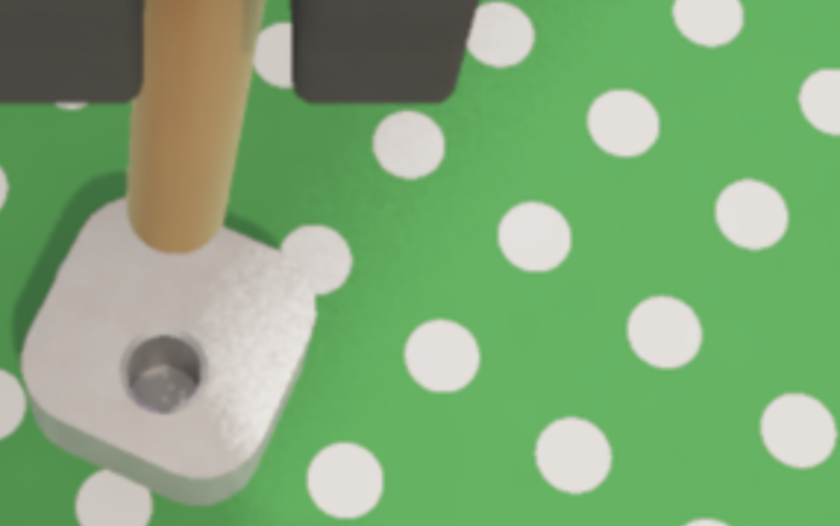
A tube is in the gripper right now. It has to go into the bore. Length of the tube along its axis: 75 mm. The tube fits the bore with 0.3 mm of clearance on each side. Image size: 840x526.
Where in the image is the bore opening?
[164, 369]

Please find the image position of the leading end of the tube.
[175, 207]

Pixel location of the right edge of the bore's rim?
[202, 370]

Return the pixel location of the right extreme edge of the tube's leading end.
[224, 208]

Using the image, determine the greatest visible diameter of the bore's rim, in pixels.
76 px

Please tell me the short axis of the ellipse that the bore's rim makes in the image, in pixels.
73 px

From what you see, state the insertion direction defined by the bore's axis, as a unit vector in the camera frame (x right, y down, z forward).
[-0.02, 0.36, 0.93]

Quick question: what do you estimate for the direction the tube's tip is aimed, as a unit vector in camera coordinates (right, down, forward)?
[-0.06, 0.36, 0.93]

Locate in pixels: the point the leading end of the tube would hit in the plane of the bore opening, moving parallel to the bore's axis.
[172, 406]

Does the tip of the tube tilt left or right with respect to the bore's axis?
left

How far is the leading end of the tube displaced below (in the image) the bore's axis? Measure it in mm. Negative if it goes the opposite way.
4.9

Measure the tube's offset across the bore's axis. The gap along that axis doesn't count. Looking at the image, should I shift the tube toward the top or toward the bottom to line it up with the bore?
Shift it toward the top of the image.

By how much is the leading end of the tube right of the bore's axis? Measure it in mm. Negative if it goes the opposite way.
1.2

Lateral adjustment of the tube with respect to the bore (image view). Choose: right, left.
Left
